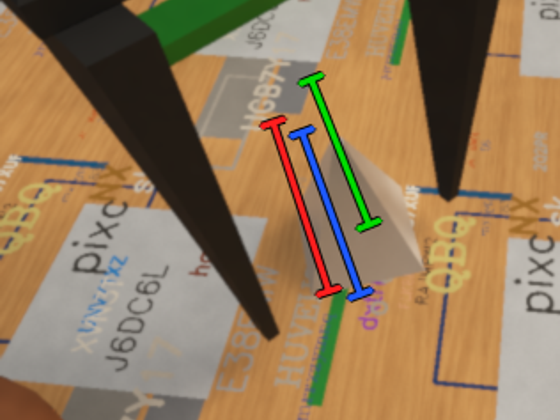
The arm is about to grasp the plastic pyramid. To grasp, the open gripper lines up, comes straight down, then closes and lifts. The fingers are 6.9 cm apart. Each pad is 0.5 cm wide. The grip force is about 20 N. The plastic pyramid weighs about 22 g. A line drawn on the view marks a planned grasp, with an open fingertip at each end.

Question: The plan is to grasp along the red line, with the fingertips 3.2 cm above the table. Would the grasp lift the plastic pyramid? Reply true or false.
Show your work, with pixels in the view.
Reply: Open fingertips: (273, 122) and (328, 291)
Way in: clear.
Between the pads: nothing. They close 0.5 cm to the side of it.
Answer: false
